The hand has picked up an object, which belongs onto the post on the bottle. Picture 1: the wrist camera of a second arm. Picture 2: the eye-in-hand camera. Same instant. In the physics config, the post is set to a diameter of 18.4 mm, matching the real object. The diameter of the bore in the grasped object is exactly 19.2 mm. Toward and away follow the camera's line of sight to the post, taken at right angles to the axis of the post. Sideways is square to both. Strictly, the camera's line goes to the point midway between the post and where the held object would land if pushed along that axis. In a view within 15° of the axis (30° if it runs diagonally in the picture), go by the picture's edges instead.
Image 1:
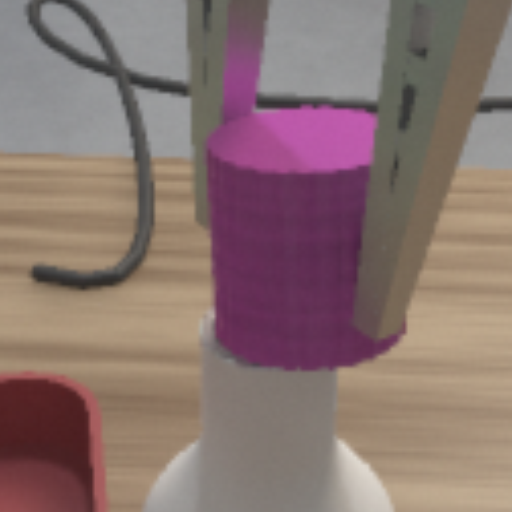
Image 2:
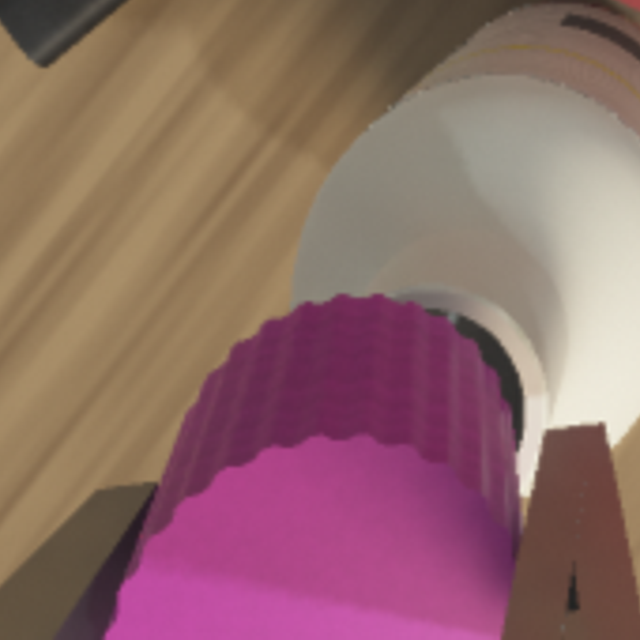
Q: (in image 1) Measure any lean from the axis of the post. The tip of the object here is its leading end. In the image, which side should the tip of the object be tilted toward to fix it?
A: Left
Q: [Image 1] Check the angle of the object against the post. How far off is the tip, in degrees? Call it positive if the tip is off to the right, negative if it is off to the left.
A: +2°
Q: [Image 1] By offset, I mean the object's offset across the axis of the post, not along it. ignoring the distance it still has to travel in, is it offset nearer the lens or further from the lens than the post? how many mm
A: nearer the lens, 2.7 mm
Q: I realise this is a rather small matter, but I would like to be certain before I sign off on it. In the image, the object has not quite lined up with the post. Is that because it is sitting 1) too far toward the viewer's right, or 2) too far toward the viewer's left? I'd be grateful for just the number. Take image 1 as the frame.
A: 1
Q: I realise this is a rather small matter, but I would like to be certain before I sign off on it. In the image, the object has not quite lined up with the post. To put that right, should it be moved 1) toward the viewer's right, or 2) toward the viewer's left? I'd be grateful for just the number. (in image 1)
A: 2
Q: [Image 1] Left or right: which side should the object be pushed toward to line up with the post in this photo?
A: left
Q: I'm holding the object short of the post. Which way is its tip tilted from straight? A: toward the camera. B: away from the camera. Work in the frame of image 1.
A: A
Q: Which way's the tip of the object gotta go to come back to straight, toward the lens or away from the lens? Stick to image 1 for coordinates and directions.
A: Away
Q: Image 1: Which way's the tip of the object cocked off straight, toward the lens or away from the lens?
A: Toward
